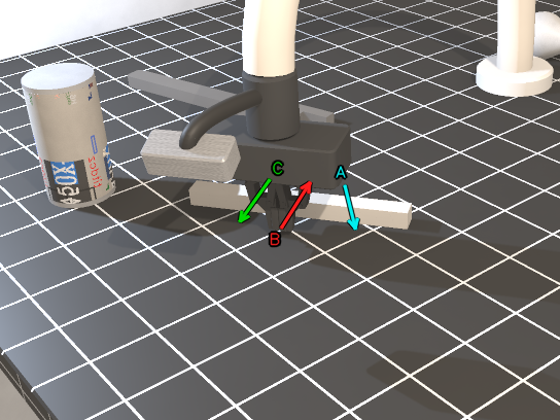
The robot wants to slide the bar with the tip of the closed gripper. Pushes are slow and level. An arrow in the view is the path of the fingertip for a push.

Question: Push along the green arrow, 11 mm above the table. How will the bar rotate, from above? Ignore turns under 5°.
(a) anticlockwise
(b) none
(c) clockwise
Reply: a

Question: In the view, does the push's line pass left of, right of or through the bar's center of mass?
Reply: Left of it

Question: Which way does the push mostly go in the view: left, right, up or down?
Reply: down

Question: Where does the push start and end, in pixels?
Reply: From (269, 180) to (240, 220)
